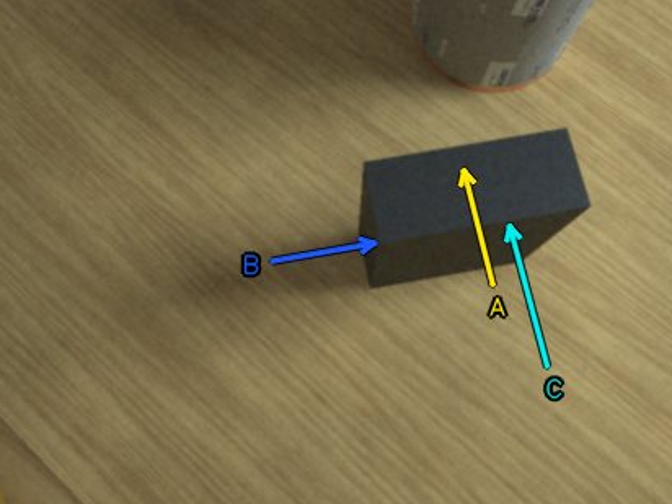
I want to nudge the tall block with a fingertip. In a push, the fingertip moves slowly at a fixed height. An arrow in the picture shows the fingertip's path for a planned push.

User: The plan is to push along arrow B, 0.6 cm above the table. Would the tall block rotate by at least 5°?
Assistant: No.
